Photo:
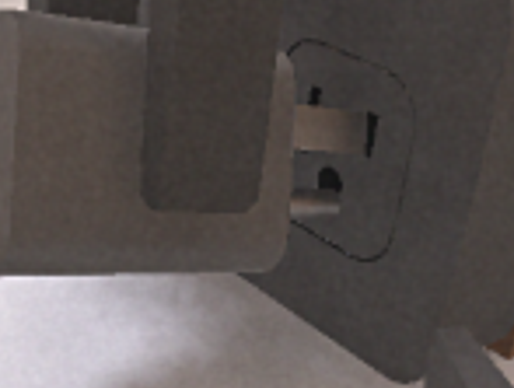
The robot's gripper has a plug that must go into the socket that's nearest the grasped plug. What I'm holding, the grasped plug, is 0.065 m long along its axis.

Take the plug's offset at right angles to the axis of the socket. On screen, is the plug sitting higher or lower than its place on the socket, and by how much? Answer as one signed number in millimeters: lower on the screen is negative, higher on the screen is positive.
-3 mm
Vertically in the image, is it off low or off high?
Low
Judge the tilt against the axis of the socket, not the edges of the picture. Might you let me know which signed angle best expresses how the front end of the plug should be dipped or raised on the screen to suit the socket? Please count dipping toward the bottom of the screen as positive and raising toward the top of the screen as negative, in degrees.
-12°
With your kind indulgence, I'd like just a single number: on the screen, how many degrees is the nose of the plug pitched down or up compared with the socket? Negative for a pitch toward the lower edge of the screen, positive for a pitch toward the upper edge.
-12°
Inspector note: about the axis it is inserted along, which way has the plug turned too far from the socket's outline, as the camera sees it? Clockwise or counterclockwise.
counterclockwise
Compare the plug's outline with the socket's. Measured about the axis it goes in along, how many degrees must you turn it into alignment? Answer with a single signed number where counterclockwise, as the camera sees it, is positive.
-21 degrees
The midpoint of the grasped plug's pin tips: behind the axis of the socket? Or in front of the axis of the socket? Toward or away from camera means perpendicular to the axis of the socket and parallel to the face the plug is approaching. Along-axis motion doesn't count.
In front
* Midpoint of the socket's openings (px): (335, 150)
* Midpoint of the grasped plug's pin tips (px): (333, 166)
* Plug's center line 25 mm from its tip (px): (208, 157)
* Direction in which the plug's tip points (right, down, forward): [0.81, 0.03, 0.58]
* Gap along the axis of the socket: 4 mm
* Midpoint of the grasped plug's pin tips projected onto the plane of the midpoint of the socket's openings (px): (349, 162)
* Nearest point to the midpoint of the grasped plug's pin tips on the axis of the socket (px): (319, 153)
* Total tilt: 12 degrees
